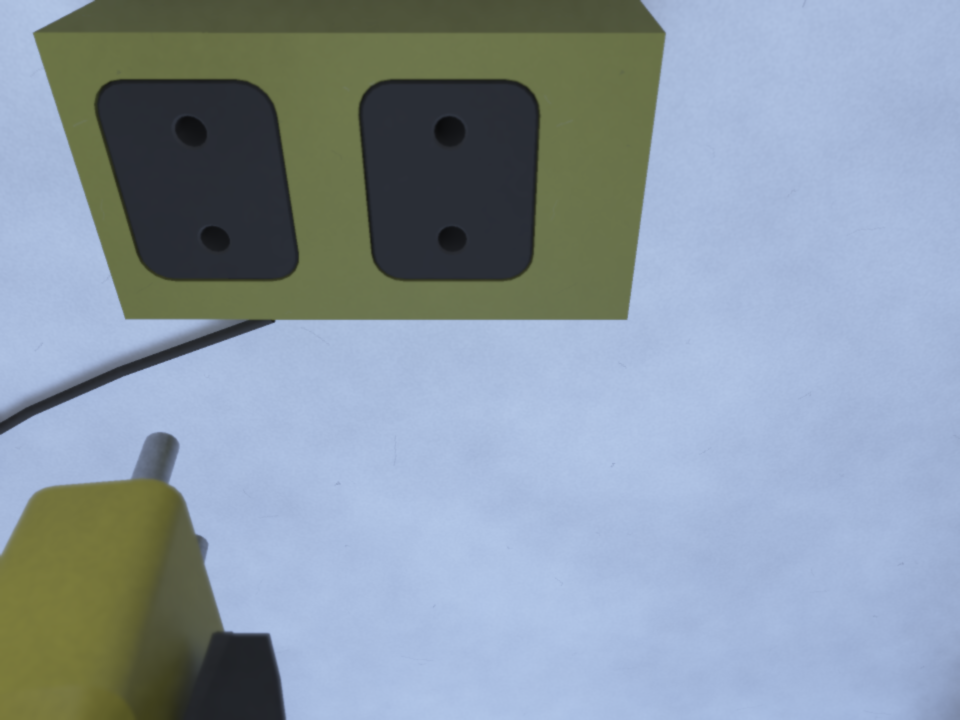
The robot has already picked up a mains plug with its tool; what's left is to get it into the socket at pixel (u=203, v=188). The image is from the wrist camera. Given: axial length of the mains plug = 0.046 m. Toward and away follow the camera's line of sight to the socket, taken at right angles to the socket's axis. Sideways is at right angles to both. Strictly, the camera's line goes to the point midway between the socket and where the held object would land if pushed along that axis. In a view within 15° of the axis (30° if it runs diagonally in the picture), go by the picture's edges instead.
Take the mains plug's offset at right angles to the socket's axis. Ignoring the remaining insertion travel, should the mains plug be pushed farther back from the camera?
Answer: No.

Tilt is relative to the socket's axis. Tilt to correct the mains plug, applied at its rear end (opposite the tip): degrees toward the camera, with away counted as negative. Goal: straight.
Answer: -5°

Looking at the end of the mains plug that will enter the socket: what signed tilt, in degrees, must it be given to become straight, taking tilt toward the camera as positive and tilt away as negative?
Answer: 5°

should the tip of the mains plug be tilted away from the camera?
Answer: no

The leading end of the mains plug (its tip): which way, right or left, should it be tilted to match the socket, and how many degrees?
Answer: Right, 5°

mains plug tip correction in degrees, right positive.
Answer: 5

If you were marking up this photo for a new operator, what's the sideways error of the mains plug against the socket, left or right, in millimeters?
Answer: Right, 18 mm

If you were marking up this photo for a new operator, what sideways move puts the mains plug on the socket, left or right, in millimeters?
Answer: Left, 18 mm

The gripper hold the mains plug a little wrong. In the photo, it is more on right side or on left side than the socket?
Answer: Right side
